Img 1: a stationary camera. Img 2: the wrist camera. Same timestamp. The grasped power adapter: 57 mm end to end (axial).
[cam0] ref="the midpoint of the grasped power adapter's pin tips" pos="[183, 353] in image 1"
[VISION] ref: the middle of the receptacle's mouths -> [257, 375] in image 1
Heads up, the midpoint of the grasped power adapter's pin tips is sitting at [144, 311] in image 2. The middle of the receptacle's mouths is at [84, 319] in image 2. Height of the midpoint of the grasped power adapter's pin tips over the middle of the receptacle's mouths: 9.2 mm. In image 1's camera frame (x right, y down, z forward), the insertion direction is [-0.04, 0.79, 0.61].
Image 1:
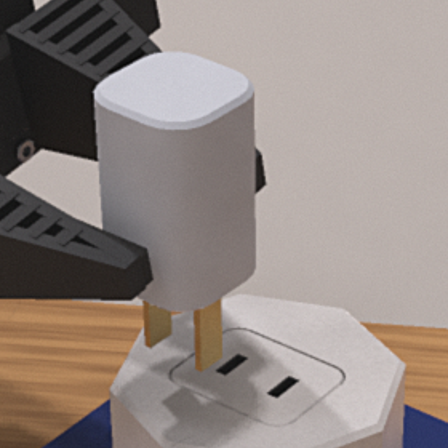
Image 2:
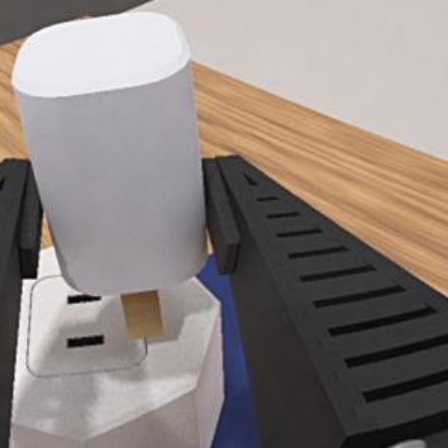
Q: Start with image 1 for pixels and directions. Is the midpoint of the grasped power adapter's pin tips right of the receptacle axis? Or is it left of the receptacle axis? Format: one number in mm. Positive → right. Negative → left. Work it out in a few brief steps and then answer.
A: Leading end at [183, 353], receptacle at [257, 375]
Gap along the axis ≈ 9.2 mm
Pushed straight in, it lands at [185, 391]
Its miss has a component of 72.5 px left
Scale that way ≈ 5.11 px/mm
Offset = 72.5 / 5.11 = 14.2 mm
Answer: -14.2
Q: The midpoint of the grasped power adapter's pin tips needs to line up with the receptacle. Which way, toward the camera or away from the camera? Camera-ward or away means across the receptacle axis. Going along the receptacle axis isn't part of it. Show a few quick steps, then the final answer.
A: Image 1: leading end at [183, 353], receptacle at [257, 375]
Image 2: leading end at [144, 311], receptacle at [84, 319]
Let g be the gap along the axis, d the offset away from image 1's camera, and s the offset to the right in image 1
s ≈ -14.2 mm
In image 1 it looks 4.4 mm out along the axis: 0.81 g + 0.58 d + 0.01 s = 4.4
In image 2 it looks 11.2 mm across the axis (right is positive): -0.87 d - 0.49 s = 11.2
Solving: g = 9.1 mm, d = -4.9 mm
Answer: away
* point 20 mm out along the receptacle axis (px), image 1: [256, 290]
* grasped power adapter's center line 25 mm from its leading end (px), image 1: [179, 242]
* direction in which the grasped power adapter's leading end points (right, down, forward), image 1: [-0.04, 0.79, 0.61]
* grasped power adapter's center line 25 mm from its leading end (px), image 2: [128, 217]
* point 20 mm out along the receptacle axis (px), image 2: [67, 254]
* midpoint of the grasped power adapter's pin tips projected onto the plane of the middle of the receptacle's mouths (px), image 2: [149, 339]
